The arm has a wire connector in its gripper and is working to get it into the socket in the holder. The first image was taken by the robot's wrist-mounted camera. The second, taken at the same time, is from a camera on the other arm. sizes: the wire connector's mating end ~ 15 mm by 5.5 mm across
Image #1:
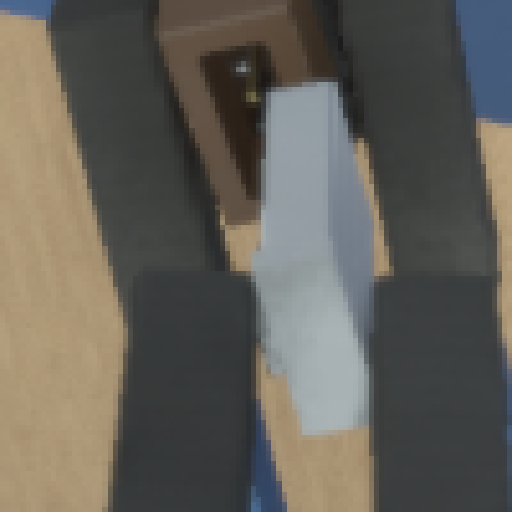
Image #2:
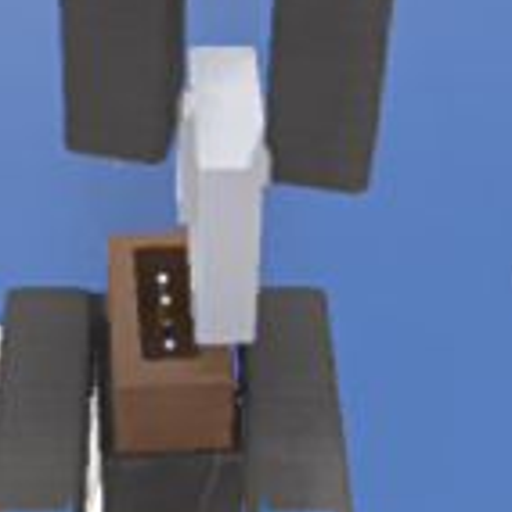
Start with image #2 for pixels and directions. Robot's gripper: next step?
Twist the wire connector 2.1° anticlockwise, as seen from its tail end. Shift the wire connector 5.2 mm to the left and 1.5 mm away from the viewer. Then guide it straight in.
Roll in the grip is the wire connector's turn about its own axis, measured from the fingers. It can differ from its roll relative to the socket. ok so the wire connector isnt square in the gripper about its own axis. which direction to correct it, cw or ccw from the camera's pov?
cw
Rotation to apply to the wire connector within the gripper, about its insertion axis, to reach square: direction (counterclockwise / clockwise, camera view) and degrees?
clockwise, 14.0°
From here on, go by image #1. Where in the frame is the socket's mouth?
(257, 122)
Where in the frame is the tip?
(321, 157)
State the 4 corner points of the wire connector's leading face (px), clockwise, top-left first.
(266, 90), (334, 77), (374, 223), (310, 234)
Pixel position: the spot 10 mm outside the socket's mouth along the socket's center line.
(253, 197)
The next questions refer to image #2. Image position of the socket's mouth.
(166, 300)
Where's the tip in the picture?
(220, 286)
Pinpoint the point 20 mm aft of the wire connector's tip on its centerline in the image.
(226, 131)
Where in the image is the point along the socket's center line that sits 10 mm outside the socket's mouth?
(167, 229)
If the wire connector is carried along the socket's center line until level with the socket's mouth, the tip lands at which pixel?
(218, 313)
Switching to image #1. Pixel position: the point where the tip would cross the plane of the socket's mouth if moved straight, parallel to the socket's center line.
(322, 129)
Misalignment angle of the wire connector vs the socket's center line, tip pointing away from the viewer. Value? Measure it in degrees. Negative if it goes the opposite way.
0.3
